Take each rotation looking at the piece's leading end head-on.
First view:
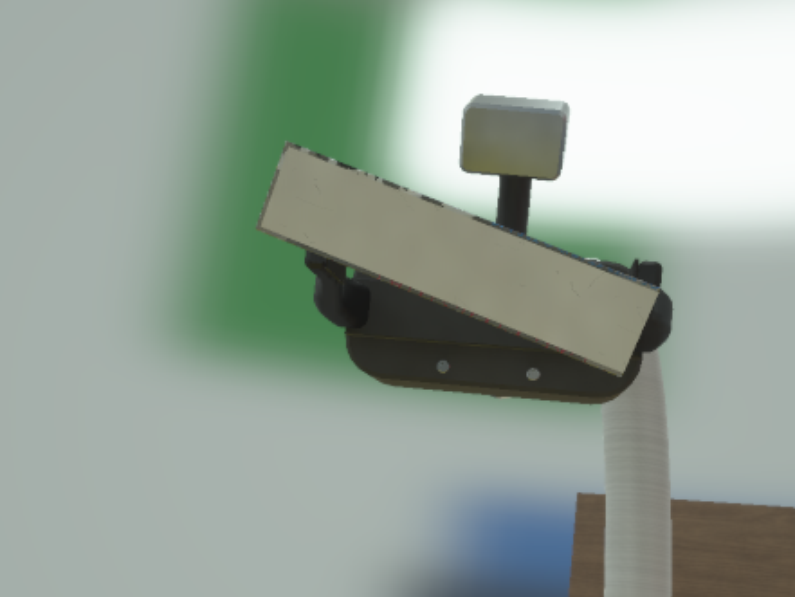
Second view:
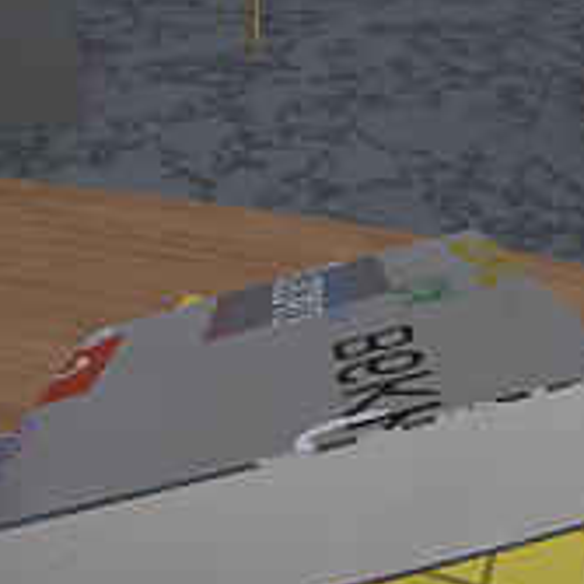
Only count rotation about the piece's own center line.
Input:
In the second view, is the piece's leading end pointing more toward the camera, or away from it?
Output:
Away
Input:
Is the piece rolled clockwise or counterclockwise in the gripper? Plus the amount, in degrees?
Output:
17° clockwise
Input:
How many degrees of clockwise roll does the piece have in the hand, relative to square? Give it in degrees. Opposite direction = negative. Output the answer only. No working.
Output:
17
